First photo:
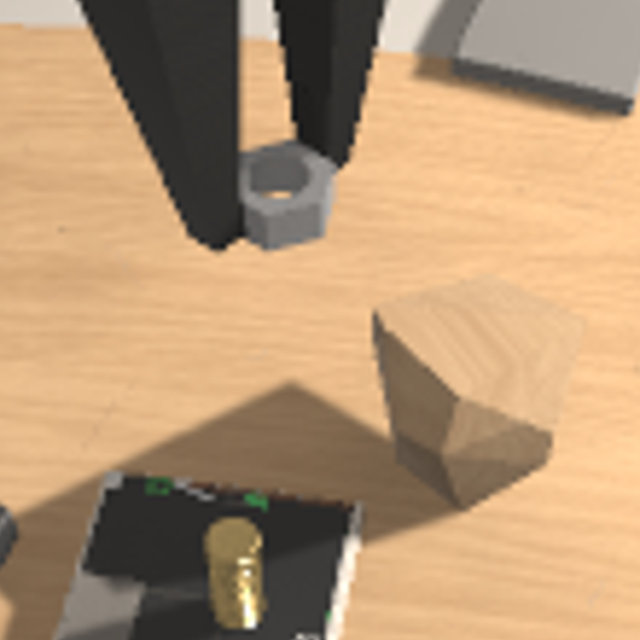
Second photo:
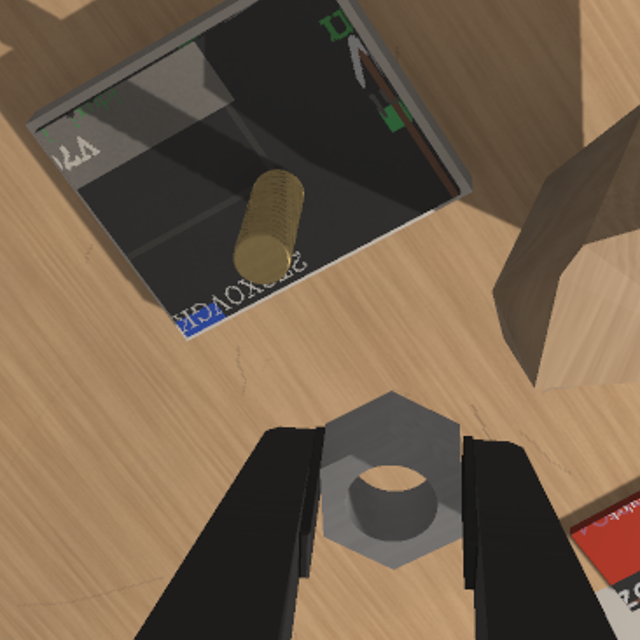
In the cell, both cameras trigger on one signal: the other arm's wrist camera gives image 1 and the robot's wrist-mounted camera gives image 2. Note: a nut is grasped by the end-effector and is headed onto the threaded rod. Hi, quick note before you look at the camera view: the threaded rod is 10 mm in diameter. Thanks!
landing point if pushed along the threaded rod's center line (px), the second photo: (404, 218)
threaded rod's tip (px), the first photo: (232, 538)

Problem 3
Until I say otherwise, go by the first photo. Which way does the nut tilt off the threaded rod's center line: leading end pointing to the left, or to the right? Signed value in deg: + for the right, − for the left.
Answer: 0
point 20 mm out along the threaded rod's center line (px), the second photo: (244, 328)

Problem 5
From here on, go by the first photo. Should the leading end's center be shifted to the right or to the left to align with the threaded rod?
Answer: left

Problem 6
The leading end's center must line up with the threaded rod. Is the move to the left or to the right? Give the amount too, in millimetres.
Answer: 11 mm left
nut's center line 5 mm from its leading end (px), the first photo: (278, 192)
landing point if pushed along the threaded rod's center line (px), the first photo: (287, 435)
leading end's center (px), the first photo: (279, 214)
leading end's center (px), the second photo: (393, 454)
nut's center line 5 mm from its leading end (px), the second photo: (392, 483)
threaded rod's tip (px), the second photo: (261, 260)

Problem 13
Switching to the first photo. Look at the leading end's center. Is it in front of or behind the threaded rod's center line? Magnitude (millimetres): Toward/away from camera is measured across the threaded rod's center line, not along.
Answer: 23 mm behind

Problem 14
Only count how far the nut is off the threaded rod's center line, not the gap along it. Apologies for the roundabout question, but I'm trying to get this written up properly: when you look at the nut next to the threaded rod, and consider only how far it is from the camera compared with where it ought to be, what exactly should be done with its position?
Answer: Move it closer to the camera
